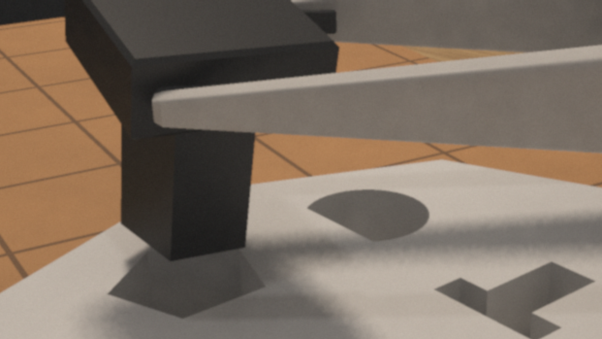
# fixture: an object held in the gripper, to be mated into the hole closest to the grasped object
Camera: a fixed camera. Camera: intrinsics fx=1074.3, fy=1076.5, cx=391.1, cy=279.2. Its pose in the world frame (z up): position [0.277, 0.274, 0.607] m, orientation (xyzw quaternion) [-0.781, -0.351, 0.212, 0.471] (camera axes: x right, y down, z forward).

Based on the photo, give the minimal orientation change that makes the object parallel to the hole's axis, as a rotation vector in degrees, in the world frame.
[1, -12, 0]
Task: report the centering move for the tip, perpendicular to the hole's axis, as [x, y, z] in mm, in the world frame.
[13.4, -8.9, 0.0]
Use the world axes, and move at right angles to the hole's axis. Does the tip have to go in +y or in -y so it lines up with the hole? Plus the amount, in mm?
8.9 mm -y
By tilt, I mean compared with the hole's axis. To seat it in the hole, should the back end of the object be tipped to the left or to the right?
left
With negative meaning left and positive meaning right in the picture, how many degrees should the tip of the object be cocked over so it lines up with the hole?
7°
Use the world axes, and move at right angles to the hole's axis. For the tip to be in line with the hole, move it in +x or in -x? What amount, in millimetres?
13.4 mm +x
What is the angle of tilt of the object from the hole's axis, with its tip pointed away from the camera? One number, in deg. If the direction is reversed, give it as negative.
10
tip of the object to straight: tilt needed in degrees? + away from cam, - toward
-10°
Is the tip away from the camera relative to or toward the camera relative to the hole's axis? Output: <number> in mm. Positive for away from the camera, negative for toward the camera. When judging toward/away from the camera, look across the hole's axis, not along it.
16.1
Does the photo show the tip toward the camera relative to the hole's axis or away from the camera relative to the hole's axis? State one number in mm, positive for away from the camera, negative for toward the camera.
16.1
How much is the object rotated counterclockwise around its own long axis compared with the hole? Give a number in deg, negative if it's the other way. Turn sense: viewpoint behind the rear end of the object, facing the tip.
-11
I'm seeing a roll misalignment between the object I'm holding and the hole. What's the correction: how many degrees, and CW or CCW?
11° CCW
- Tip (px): [188, 224]
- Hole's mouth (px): [188, 278]
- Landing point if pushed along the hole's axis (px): [190, 246]
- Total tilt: 12°
